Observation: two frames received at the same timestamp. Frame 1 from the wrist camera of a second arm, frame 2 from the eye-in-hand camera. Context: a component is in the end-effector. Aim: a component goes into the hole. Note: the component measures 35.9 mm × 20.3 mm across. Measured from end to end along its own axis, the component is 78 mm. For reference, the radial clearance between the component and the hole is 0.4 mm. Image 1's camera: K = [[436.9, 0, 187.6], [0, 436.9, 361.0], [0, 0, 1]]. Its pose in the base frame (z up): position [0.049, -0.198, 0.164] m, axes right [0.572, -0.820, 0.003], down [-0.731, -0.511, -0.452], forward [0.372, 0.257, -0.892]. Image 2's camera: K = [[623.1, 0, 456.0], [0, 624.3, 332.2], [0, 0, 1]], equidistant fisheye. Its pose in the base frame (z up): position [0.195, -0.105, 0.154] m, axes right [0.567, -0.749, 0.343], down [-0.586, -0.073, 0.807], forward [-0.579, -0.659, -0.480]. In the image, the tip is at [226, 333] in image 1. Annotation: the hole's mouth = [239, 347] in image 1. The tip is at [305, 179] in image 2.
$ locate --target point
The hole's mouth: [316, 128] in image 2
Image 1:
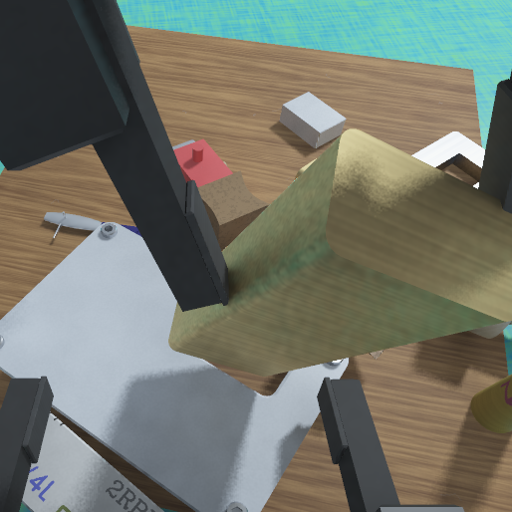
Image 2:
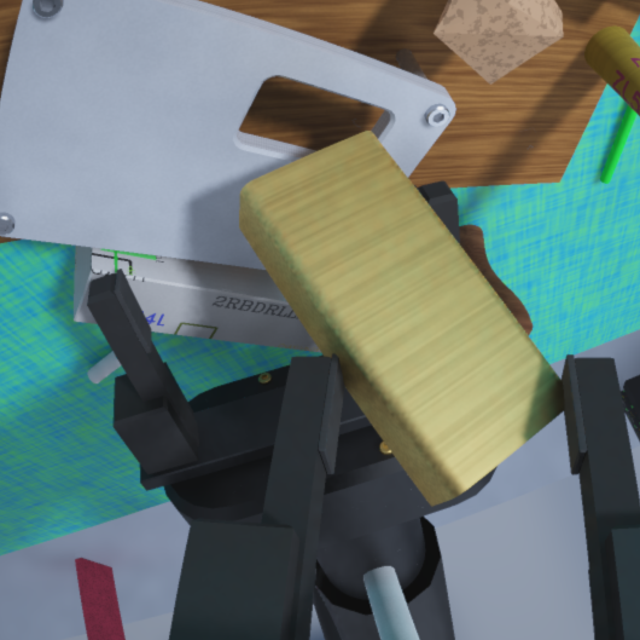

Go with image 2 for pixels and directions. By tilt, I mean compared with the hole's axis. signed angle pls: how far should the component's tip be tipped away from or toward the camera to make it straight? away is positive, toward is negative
+20°

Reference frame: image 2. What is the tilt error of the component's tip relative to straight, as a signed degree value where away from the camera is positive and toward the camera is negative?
-20°

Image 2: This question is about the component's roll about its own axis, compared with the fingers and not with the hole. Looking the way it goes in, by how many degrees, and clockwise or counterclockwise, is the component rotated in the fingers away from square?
It's rotated 23° clockwise away from square.

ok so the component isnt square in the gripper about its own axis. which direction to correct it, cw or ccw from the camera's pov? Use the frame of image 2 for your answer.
ccw

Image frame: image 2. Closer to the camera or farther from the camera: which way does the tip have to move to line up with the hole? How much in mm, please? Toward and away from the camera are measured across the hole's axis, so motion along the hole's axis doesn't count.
closer, 2.3 mm

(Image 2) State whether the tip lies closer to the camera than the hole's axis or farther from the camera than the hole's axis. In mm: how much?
farther, 2.3 mm

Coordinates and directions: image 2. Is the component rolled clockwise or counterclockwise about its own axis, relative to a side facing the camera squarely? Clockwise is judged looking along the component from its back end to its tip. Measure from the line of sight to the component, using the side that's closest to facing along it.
clockwise

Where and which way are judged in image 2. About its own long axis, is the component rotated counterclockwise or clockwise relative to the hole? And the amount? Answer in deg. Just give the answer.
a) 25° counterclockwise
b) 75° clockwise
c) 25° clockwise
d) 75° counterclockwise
a

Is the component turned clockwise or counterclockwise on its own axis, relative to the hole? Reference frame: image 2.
counterclockwise

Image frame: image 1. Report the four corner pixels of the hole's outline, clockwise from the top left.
[212, 302], [300, 352], [270, 399], [179, 343]

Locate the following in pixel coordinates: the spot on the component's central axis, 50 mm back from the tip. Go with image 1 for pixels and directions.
[321, 285]

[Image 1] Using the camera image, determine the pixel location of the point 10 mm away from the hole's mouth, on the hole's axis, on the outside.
[243, 333]

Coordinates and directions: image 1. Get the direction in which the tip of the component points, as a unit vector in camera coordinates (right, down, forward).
[-0.31, 0.14, 0.94]

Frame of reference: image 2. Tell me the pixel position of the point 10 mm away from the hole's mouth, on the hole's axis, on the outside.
[324, 153]

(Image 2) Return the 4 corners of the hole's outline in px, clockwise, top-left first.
[268, 75], [396, 115], [356, 174], [232, 144]

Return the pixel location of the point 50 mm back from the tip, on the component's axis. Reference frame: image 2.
[427, 350]

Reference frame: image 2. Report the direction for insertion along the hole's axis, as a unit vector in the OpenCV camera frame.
[-0.34, -0.81, 0.48]

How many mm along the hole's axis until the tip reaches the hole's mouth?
14.5 mm

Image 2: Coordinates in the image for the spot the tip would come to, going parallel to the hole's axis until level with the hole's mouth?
[294, 142]

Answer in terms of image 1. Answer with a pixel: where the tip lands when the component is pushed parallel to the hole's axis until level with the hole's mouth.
[223, 354]
